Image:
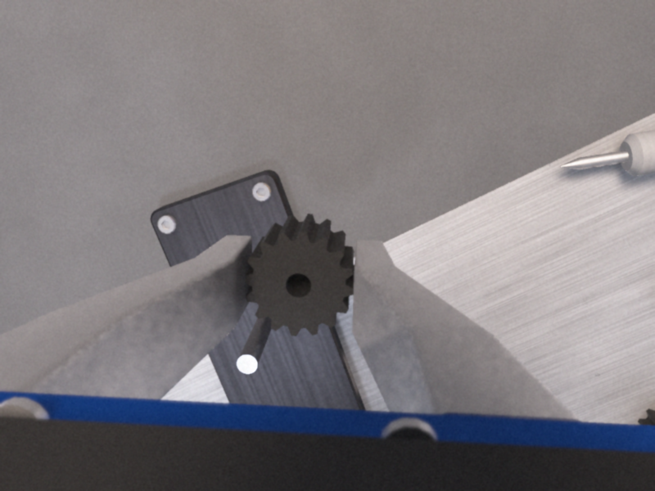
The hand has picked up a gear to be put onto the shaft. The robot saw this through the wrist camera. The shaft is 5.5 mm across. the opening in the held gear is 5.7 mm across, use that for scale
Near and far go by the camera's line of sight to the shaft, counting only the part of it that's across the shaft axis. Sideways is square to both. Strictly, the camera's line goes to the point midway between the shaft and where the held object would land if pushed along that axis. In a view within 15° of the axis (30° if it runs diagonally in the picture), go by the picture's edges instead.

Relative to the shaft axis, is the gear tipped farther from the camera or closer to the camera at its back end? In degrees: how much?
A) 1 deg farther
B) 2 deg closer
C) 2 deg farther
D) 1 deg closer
C
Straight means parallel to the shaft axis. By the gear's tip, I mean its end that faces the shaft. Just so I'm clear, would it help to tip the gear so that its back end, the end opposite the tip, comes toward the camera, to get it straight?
Yes
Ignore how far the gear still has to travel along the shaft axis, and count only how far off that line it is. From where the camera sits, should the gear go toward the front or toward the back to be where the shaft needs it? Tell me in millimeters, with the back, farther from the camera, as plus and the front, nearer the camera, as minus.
+33.8 mm
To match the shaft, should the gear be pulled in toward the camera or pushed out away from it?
Pushed out
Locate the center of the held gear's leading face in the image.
(305,261)
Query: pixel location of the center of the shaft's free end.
(247,364)
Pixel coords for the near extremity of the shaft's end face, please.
(250,355)
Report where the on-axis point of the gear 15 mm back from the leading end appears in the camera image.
(299,283)
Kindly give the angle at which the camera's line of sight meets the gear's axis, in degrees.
19 deg
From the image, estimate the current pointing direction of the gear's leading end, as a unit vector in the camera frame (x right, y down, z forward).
[0.06, -0.29, 0.96]
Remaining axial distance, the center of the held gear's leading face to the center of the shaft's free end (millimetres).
2.3 mm
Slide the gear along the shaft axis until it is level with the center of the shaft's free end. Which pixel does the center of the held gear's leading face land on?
(306,259)
